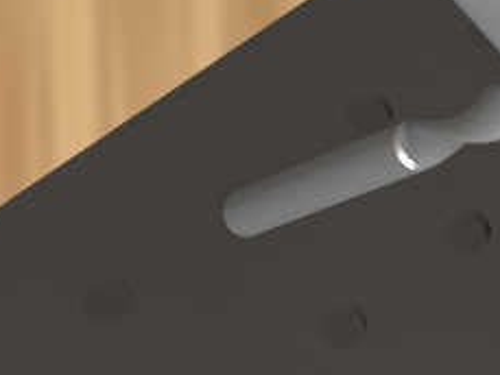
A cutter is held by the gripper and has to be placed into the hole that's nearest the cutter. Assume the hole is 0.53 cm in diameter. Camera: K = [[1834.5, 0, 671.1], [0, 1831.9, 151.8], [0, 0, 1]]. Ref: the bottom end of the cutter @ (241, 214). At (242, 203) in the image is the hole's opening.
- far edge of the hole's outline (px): (241, 180)
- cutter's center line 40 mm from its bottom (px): (478, 120)
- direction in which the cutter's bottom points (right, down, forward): [-0.70, 0.24, 0.67]
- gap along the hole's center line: 5 mm
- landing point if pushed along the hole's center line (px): (241, 229)

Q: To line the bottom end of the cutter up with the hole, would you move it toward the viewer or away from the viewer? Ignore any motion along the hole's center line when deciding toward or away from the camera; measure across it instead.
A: away

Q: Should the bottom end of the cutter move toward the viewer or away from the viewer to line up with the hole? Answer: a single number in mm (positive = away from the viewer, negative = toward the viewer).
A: 3

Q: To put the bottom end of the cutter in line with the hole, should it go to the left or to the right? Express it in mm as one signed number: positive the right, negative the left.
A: 0

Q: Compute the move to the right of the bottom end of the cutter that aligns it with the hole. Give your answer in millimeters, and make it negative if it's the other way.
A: 0

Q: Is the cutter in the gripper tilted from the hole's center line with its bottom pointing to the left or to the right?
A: left
